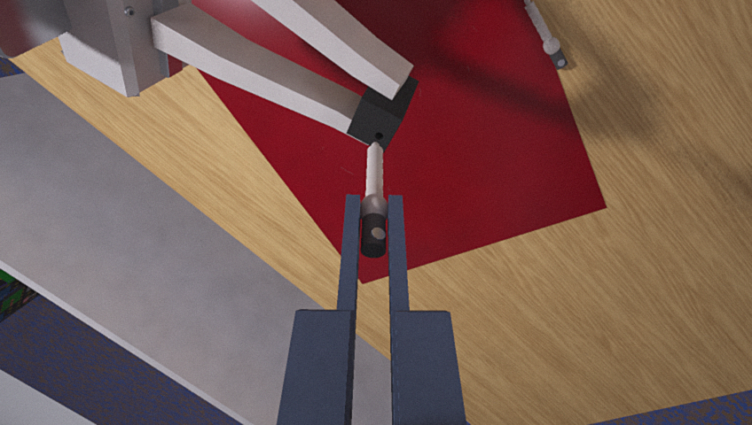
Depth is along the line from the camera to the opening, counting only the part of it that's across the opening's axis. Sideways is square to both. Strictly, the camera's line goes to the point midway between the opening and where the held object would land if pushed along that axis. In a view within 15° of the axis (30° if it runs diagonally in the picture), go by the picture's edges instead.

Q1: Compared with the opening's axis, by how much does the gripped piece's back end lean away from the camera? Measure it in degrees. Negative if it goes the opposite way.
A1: -6
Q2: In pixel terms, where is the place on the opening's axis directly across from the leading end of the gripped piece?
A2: [374, 146]
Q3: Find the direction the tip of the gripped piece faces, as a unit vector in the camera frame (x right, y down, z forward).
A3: [0.01, -0.74, 0.67]
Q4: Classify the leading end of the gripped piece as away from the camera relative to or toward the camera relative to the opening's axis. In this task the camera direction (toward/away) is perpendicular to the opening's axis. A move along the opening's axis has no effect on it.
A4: toward
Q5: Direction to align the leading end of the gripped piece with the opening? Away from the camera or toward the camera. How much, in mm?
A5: away, 1.7 mm
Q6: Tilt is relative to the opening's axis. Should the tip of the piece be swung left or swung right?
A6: It should be swung right.
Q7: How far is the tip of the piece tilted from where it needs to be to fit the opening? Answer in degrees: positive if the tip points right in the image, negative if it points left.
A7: -14°
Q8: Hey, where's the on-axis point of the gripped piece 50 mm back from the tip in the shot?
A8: [373, 228]
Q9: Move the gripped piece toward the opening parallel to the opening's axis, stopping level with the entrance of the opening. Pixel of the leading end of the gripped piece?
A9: [380, 133]
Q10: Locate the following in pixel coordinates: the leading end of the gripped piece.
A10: [375, 143]
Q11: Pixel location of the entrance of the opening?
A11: [379, 136]
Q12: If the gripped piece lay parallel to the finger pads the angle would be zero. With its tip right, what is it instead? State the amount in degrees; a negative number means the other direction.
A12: 0
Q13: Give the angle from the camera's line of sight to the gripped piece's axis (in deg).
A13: 36 degrees
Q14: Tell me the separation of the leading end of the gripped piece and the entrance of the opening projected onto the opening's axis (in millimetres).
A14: 8.0 mm
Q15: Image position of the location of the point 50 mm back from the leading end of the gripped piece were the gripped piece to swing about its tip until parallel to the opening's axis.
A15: [336, 225]
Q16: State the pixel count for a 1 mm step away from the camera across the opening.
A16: 1.7
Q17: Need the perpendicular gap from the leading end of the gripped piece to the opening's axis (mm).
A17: 1.7 mm
